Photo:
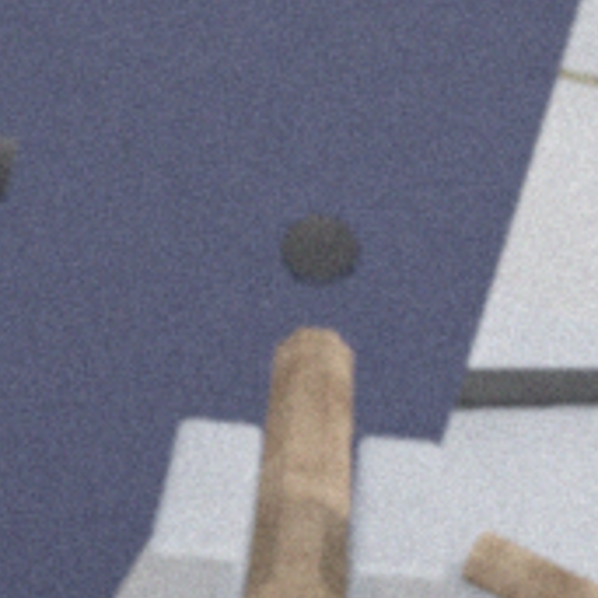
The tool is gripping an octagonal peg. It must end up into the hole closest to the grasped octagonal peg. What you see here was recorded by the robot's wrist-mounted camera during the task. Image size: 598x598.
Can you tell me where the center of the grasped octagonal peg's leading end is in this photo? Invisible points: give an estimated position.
(313, 364)

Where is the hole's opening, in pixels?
(319, 253)

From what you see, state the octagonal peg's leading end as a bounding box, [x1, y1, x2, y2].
[274, 328, 351, 400]

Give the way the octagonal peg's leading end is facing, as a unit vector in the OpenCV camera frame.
[0.04, -0.30, 0.95]

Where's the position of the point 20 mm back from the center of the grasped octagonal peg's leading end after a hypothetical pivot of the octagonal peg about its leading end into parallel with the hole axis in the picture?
(306, 453)

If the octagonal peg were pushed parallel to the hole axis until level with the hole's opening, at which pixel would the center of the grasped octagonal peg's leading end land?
(317, 305)

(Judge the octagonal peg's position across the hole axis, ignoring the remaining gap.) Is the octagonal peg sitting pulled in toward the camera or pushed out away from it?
Pushed out away from the camera, 5.7 mm.
